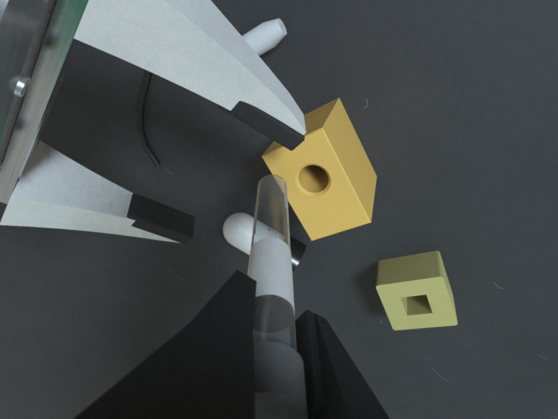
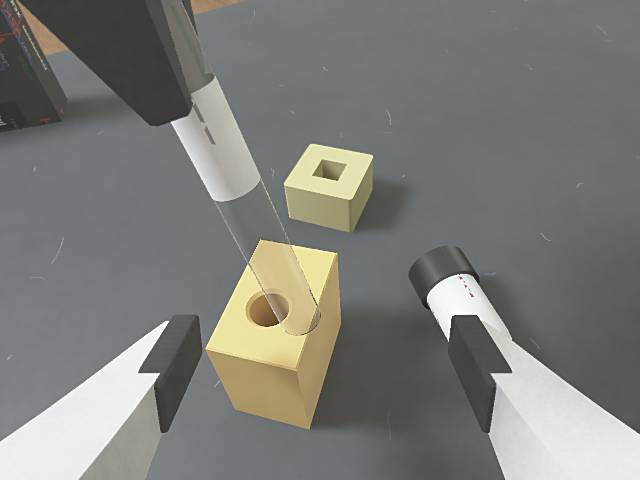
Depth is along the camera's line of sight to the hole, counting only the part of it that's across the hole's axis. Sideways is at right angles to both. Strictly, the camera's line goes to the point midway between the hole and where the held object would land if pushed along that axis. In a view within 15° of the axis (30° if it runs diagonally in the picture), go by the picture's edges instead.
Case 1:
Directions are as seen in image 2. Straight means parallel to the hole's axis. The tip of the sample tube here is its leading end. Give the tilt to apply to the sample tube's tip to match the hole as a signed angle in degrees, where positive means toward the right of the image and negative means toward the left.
-11°

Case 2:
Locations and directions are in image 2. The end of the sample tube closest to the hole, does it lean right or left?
It leans right.

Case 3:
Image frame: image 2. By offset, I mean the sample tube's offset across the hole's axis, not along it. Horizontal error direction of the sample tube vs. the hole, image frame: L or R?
R

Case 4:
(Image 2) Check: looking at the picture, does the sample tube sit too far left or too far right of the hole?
Too far right

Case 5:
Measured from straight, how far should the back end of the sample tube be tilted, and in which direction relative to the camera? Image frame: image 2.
13°, toward the camera

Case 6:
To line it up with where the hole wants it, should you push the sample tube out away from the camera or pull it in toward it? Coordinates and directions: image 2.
Push out

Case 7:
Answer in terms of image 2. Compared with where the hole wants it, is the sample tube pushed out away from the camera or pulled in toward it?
Pulled in
